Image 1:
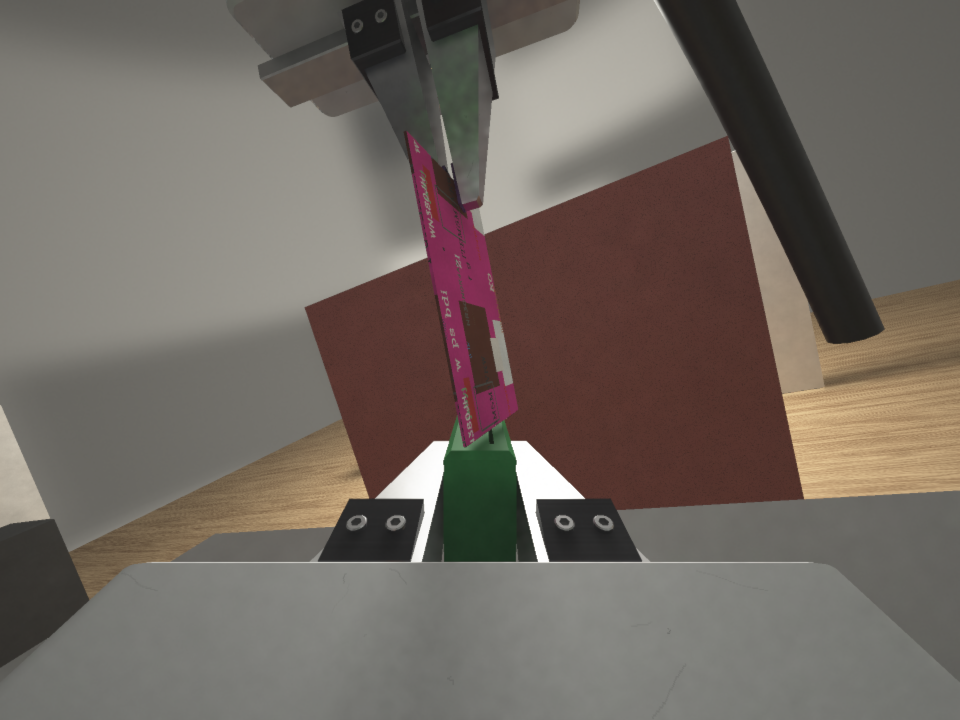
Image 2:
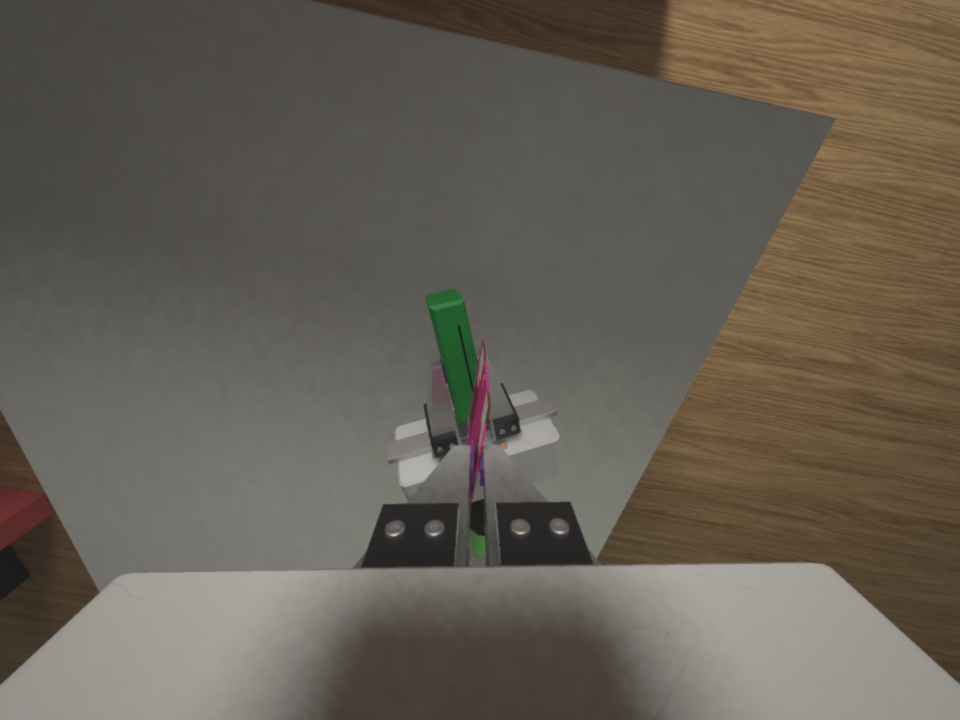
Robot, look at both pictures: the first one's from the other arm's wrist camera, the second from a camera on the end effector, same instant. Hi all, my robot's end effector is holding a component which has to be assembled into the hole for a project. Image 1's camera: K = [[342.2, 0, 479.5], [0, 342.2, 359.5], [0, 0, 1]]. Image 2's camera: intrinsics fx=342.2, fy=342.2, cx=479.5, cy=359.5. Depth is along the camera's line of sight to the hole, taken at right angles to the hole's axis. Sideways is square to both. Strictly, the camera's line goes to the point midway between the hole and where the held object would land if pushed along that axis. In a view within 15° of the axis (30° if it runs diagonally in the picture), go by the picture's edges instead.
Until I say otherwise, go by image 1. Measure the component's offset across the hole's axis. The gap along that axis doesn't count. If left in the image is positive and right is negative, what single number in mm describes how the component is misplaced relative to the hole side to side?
-2.7 mm
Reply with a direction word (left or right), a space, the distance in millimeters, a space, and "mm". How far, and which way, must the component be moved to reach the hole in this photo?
left 2.7 mm
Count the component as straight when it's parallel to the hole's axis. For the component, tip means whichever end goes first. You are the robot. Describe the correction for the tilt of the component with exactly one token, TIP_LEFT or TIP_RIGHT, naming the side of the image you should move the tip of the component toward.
TIP_LEFT
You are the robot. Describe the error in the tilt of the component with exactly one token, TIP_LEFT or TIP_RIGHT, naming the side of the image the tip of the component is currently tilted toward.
TIP_RIGHT
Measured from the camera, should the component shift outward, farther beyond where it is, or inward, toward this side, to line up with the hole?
Outward
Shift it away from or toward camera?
Away
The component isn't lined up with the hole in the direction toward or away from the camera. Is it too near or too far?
Too near
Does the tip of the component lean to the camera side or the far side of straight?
It leans to the camera side, by 4.1°.
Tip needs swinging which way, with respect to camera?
Away from the camera.
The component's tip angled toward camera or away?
toward
